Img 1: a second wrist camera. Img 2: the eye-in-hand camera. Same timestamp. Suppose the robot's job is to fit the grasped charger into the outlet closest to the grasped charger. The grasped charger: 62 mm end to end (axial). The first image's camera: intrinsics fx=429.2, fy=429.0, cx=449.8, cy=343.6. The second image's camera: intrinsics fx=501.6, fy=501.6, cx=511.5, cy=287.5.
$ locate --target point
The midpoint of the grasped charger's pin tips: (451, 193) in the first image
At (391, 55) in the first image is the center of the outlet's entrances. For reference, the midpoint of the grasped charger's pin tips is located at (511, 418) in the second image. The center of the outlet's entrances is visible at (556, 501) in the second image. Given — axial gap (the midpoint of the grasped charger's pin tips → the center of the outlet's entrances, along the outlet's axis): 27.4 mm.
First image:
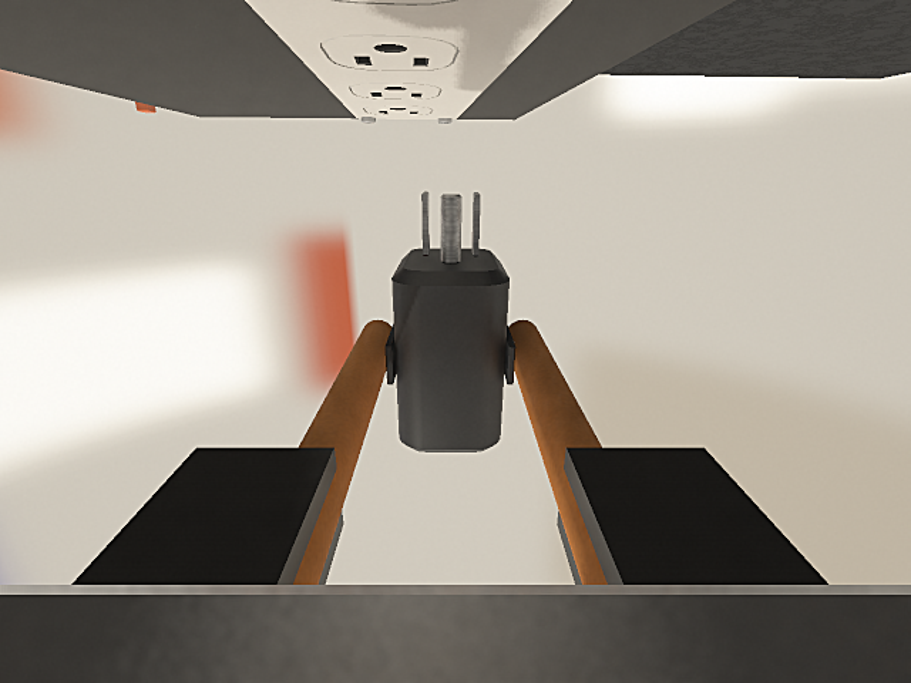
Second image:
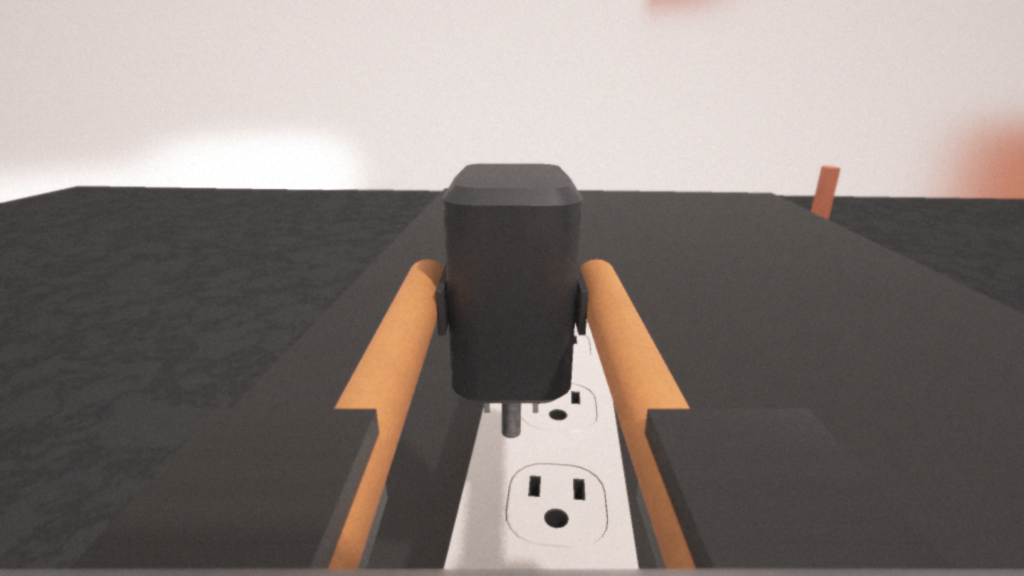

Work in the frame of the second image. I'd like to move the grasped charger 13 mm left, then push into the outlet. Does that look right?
Not yet. That move goes the wrong way. Turn the grasped charger 5.5° clockwise, as seen from its tail end. Move the grasped charger 13 mm right. Then push it straight in.

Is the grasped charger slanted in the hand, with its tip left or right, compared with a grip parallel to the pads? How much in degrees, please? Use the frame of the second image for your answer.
Left, 0.3°
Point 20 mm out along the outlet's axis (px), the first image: (395, 159)
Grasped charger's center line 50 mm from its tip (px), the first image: (450, 382)
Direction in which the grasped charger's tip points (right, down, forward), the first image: [0.01, -0.93, -0.37]
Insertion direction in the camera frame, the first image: [0.00, -0.93, -0.38]
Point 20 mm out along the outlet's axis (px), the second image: (559, 442)
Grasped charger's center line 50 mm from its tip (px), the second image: (512, 230)
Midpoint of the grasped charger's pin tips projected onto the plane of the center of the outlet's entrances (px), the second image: (511, 500)
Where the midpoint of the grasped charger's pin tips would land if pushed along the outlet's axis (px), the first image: (451, 56)
